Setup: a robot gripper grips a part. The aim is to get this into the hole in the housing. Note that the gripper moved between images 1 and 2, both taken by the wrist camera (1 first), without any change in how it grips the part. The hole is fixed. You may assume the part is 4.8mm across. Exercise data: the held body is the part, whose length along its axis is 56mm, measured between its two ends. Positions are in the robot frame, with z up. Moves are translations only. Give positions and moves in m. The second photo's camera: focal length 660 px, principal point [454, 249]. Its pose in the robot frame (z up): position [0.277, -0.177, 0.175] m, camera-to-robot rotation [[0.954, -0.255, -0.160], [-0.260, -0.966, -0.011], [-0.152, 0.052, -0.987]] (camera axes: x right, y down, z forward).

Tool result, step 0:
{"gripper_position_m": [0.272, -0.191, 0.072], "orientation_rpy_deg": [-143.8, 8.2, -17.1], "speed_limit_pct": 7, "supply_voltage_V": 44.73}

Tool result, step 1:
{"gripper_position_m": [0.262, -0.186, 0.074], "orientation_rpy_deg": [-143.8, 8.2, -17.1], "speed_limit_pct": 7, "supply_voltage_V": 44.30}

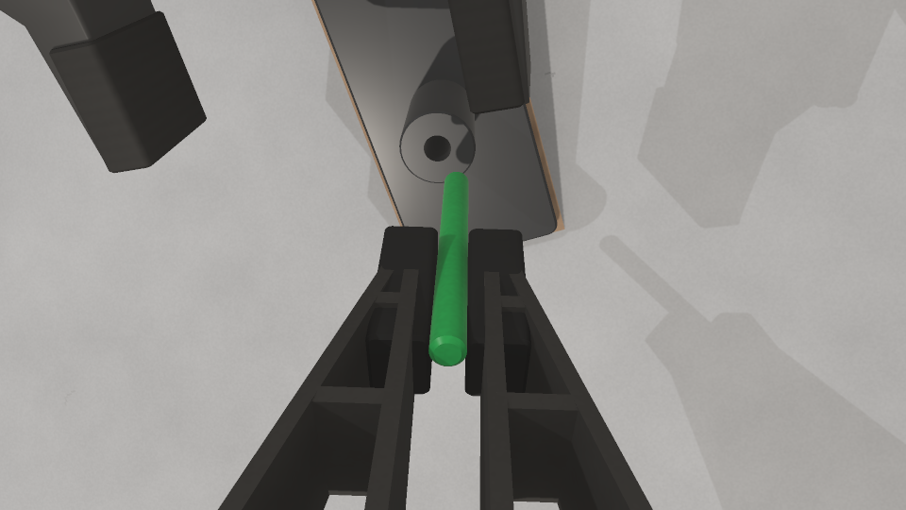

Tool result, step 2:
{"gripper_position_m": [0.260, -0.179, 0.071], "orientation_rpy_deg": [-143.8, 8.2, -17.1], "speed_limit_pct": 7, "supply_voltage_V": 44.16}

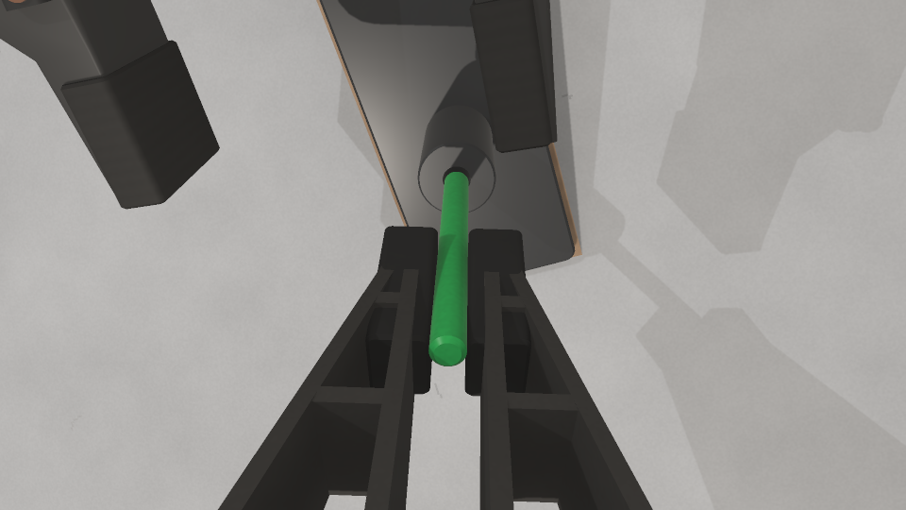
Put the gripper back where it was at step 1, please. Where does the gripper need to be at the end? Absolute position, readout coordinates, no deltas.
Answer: [0.262, -0.186, 0.074]

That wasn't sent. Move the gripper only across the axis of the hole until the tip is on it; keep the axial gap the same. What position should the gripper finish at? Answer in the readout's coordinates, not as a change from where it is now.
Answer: [0.260, -0.179, 0.071]

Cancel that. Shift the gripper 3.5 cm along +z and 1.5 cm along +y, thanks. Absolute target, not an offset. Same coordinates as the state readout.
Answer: [0.260, -0.164, 0.106]

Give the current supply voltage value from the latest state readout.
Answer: 44.16 V
